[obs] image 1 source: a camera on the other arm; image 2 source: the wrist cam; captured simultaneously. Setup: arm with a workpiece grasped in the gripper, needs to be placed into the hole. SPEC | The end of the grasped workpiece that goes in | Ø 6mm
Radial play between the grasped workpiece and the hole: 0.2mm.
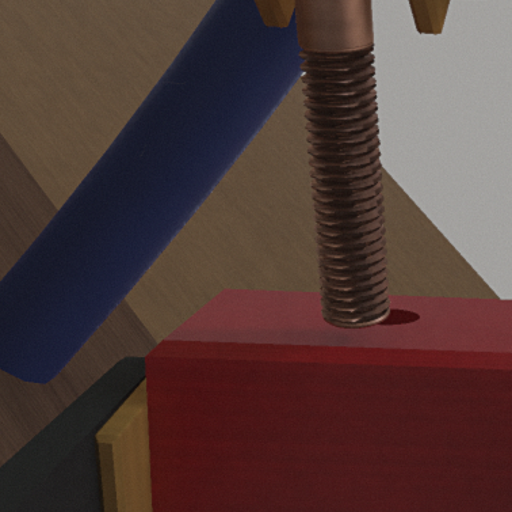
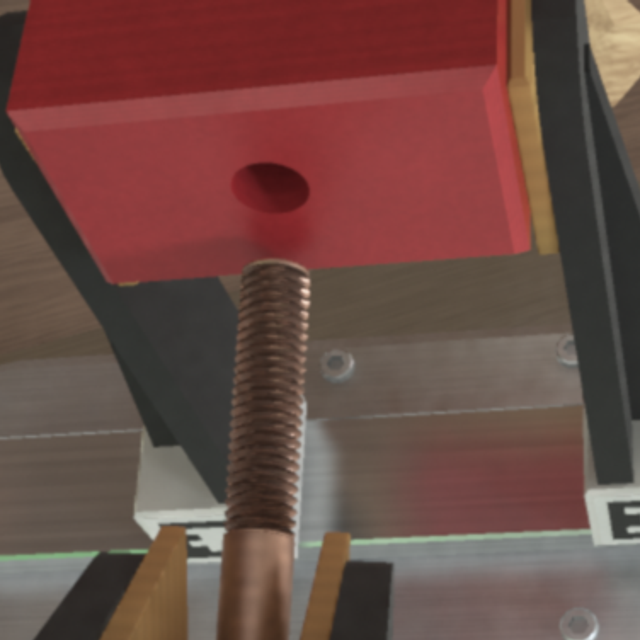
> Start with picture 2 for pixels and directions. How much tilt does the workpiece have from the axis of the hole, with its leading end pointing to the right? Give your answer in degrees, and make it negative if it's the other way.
-2
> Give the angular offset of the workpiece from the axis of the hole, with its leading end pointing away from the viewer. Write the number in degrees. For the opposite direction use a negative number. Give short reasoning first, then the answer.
If it were straight, the workpiece would be seen about 54° from end-on
It's seen about 66° from end-on
Its tail end leans 66 - 54 = 12° away from the viewer, so its leading end points toward the viewer
So: -12
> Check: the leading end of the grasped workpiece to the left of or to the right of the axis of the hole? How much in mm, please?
1.2 mm right
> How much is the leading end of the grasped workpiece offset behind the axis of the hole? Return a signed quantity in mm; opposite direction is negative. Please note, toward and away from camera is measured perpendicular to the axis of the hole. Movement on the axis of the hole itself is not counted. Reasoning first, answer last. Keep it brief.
Picture 2: leading end at (276, 271), hole at (270, 188)
Picture 1: leading end at (356, 314), hole at (385, 316)
Let g be the gap along the axis, d the offset away from picture 2's camera, and s the offset to the right in picture 2
s ≈ 1.2 mm
In picture 2 it looks 6.8 mm out along the axis: 0.78 g + 0.63 d = 6.8
In picture 1 it looks 0.1 mm out along the axis: 0.97 g - 0.22 d - 0.1 s = 0.1
Solving: g = 2.1 mm, d = 8.2 mm
So: 8.2
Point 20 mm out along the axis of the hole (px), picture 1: (386, 98)
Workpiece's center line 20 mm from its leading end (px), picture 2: (261, 497)
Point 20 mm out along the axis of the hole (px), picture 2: (248, 399)
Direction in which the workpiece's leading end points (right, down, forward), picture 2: [0.03, -0.96, 0.28]
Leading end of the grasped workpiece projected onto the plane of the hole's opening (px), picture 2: (278, 251)
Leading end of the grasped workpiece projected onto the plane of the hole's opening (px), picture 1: (356, 338)
